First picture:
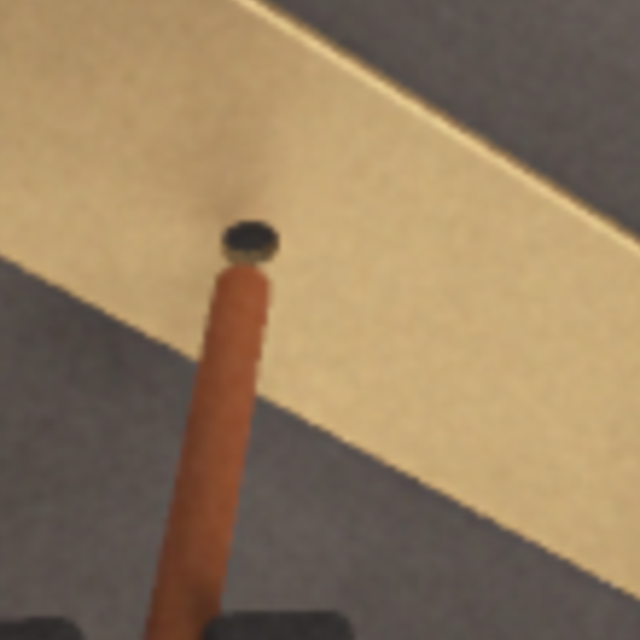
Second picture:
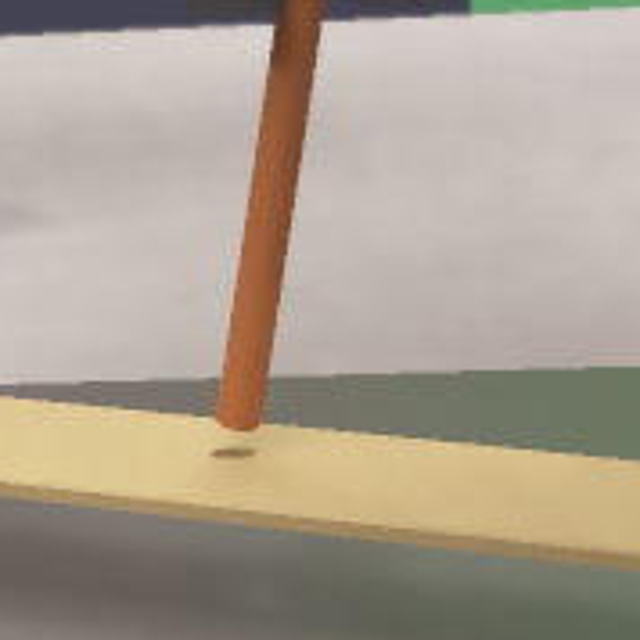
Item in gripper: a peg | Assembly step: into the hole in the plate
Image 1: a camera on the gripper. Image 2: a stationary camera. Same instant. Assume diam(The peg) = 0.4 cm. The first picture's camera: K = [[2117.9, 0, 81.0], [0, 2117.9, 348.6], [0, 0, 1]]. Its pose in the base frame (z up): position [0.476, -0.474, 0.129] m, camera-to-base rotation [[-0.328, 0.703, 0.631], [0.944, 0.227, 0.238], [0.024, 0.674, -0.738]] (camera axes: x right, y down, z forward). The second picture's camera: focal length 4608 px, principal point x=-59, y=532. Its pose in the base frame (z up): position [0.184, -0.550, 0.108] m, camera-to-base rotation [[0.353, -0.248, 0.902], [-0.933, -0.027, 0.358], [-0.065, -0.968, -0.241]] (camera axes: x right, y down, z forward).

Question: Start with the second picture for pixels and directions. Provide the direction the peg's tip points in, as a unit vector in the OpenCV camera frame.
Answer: [-0.12, 0.93, 0.35]

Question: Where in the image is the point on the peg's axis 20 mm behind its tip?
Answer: x=270, y=208

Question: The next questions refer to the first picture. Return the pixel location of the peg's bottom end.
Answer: x=243, y=286

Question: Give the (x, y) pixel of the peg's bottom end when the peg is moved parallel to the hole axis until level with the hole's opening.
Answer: x=240, y=266

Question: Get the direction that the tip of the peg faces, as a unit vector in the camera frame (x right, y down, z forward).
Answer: [0.16, -0.58, 0.80]

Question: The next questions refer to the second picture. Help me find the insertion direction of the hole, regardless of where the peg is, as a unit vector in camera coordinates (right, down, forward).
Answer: [0.06, 0.97, 0.24]

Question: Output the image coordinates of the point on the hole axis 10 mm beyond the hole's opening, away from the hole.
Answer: x=228, y=341

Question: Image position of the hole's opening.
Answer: x=233, y=453

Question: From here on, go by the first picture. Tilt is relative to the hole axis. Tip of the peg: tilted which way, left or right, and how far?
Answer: 9.6° to the right

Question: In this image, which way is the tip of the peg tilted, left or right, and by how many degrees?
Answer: Right, 9.6 degrees

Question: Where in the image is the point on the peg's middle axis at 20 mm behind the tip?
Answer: x=210, y=464

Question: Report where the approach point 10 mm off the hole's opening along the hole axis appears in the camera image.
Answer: x=262, y=340

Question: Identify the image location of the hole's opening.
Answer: x=249, y=243

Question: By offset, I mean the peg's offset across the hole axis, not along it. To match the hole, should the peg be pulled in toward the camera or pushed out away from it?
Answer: Pulled in

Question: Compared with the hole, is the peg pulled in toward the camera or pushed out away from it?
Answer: Pushed out

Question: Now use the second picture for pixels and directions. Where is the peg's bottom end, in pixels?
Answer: x=237, y=424

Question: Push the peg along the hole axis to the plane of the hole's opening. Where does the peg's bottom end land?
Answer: x=238, y=447

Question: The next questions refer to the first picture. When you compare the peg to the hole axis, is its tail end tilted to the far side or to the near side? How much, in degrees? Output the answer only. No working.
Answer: 8.0 deg to the near side

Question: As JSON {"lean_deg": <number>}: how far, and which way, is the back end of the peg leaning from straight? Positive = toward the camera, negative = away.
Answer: {"lean_deg": 8.0}
